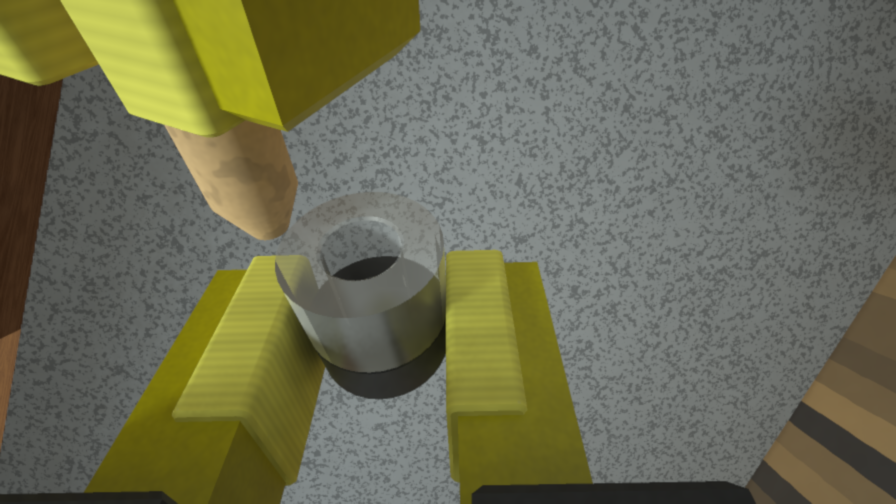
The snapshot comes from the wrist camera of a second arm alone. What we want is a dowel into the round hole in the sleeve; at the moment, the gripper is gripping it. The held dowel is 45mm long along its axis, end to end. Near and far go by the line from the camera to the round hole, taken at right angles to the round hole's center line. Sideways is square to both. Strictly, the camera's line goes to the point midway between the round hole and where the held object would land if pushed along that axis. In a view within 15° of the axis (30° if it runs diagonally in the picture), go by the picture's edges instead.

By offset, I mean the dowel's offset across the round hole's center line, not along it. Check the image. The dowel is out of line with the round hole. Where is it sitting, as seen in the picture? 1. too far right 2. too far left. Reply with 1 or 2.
2
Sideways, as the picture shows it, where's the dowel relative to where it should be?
Too far left
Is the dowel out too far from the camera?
Yes
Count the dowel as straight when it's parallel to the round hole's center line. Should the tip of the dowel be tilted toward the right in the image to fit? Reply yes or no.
yes
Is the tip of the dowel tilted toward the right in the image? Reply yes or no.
no
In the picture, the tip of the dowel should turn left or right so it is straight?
right
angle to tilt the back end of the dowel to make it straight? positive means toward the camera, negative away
+2°
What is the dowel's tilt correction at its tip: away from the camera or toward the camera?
The tip needs 2° away from the camera.
